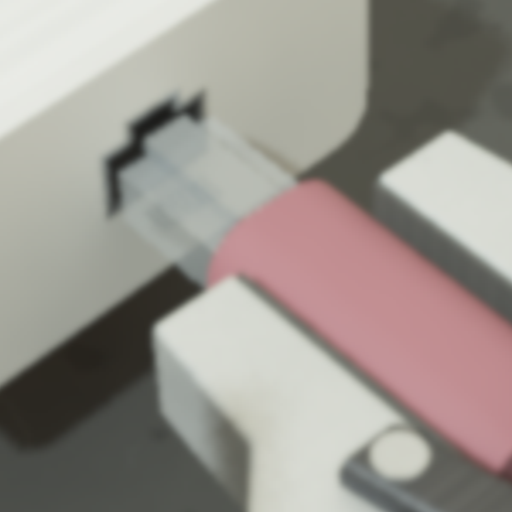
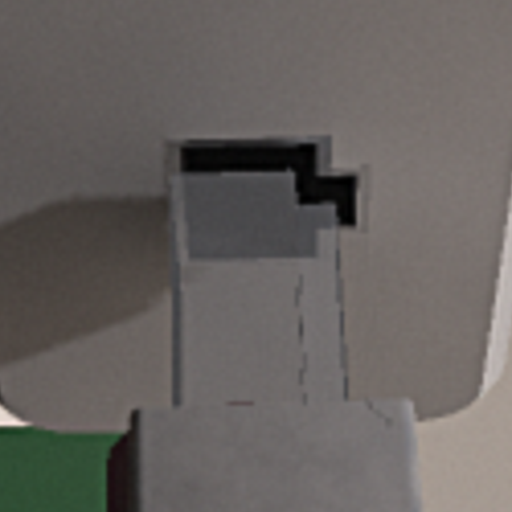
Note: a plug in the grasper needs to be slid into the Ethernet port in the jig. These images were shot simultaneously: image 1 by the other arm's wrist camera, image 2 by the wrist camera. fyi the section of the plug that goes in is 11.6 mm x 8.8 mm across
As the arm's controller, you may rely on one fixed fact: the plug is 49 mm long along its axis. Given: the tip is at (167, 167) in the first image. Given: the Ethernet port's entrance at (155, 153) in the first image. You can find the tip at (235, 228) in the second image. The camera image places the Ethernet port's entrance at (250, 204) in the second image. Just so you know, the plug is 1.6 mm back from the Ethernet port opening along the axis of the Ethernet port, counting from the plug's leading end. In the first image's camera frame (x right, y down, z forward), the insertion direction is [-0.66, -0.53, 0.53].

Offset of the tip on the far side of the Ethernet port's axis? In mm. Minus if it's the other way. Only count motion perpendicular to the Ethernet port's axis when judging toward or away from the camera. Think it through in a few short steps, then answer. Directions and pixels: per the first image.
The first image: tip at (167, 167), Ethernet port at (155, 153)
The second image: tip at (235, 228), Ethernet port at (250, 204)
Let g be the gap along the axis, d the offset away from the first image's camera, and s the offset downward in the first image
s ≈ 0.4 mm
In the first image it looks 1.7 mm out along the axis: 0.83 g + 0.56 d = 1.7
In the second image it looks -0.9 mm across the axis (right is positive): -0.84 d - 0.54 s = -0.9
Solving: g = 1.5 mm, d = 0.8 mm
Answer: 0.8
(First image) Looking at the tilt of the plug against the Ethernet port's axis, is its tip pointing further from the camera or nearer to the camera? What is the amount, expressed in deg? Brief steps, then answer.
Tip at (167, 167)
30 mm back along its center line: (378, 338)
If it were straight, that would be at (388, 330)
The difference has a component of 3.5 px nearer to the camera
At about 4.93 px/mm, that's 3.5 / 4.93 = 0.7 mm
Its tail end leans asin(0.7 / 30) = 1° that way, so its tip points further from the camera
Answer: 1 degree further
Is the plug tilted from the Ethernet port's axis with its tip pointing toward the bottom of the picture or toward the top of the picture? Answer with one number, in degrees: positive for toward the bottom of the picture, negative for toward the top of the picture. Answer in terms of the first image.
-2
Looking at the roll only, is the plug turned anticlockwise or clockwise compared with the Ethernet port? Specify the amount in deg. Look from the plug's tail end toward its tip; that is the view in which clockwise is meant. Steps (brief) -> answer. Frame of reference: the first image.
Across its tip, its midline runs from (121, 196) to (212, 139)
Matched to the Ethernet port, that would run from (121, 196) to (212, 139)
So it's rolled about 0°
Answer: 0 degrees
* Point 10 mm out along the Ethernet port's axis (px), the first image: (225, 204)
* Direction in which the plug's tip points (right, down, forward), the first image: [-0.63, -0.55, 0.55]
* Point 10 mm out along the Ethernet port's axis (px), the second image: (256, 364)
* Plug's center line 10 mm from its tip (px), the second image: (240, 386)
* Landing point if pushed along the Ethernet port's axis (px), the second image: (235, 204)
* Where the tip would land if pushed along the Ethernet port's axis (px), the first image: (156, 159)
